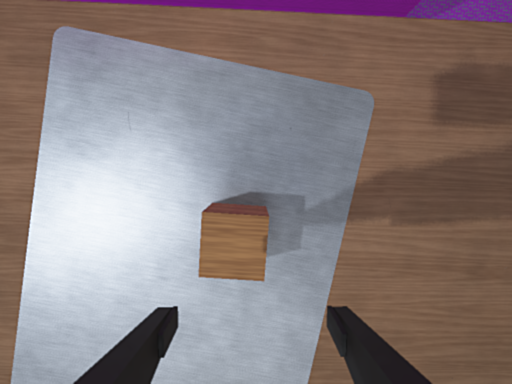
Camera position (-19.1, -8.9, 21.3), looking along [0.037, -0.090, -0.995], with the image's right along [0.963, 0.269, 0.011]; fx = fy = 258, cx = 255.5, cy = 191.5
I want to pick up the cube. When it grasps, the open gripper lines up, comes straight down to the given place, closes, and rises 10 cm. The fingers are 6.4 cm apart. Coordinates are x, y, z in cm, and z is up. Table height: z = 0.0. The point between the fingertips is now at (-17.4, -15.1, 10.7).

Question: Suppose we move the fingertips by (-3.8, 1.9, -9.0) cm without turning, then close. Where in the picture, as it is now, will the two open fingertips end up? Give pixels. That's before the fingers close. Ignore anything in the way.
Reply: (170, 213) and (253, 213)

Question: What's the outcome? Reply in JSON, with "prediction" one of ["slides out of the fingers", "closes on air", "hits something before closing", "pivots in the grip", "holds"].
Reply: {"prediction": "hits something before closing"}

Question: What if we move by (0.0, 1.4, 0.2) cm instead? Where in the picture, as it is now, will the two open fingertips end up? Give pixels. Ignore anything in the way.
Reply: (185, 288) and (337, 287)

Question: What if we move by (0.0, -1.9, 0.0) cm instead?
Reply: (168, 355) and (313, 354)

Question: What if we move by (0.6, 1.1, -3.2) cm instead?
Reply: (211, 267) and (326, 266)

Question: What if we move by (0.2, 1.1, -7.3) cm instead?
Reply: (214, 243) and (304, 243)

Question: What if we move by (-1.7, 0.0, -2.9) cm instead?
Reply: (163, 277) and (281, 277)
